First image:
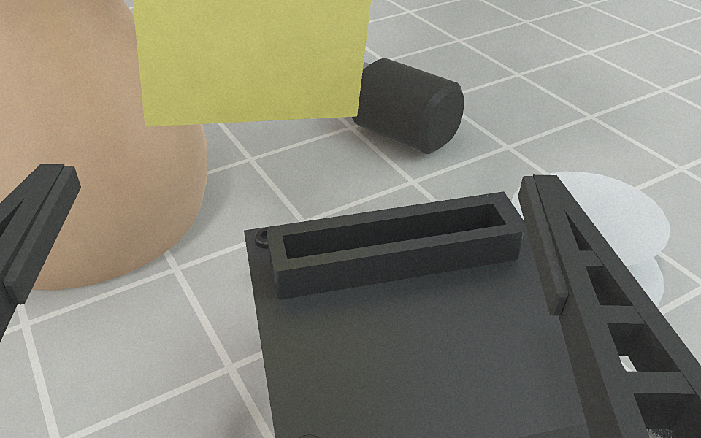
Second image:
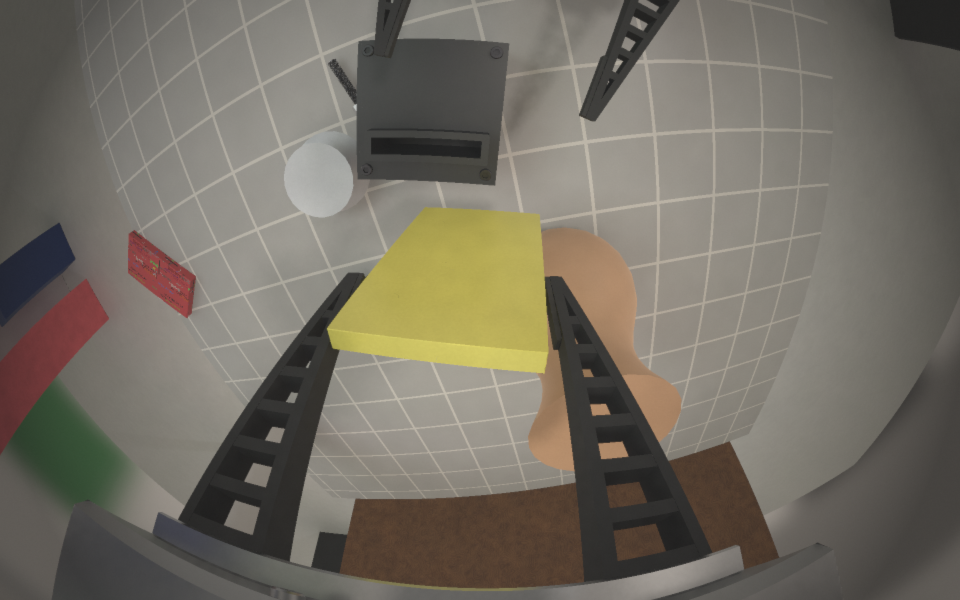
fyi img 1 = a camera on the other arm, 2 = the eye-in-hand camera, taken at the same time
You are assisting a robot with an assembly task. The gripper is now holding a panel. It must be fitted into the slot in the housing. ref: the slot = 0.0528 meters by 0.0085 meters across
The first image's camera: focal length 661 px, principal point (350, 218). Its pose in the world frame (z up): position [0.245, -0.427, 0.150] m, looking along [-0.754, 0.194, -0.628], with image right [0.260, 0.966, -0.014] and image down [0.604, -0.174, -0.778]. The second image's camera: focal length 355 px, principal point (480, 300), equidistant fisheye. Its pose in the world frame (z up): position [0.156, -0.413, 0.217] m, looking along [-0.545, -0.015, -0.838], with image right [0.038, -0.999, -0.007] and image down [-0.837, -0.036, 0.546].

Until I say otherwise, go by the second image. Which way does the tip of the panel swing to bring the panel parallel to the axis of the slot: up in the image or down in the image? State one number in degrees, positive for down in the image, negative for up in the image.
-1

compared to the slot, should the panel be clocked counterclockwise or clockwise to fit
clockwise

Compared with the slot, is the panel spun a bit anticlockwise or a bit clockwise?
anticlockwise

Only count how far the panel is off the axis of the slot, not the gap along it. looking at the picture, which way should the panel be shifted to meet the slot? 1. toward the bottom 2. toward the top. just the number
2

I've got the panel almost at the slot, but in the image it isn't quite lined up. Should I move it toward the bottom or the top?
top

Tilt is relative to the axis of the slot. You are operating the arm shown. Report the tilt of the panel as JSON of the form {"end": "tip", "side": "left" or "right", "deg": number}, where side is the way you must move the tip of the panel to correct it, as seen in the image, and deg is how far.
{"end": "tip", "side": "left", "deg": 7}

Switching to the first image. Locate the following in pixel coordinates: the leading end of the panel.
(253, 115)

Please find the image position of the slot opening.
(395, 230)

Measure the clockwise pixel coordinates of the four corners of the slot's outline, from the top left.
(282, 235), (492, 203), (506, 224), (287, 259)

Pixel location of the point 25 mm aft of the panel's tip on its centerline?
(255, 14)

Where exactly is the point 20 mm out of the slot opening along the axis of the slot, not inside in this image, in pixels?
(397, 159)

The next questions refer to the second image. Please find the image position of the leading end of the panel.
(481, 216)

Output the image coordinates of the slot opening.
(425, 146)

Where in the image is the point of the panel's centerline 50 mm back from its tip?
(461, 267)

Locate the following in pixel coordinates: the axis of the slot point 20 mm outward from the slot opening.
(417, 153)

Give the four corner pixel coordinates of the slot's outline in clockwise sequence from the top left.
(370, 137), (482, 141), (480, 158), (371, 154)

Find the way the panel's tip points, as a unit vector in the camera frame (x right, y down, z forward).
[0.13, -0.53, 0.84]

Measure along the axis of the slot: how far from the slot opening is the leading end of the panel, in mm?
20 mm

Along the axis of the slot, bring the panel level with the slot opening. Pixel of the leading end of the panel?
(481, 202)

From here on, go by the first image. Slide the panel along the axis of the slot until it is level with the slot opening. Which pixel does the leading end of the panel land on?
(261, 184)

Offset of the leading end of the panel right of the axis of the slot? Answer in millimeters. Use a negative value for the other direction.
-32
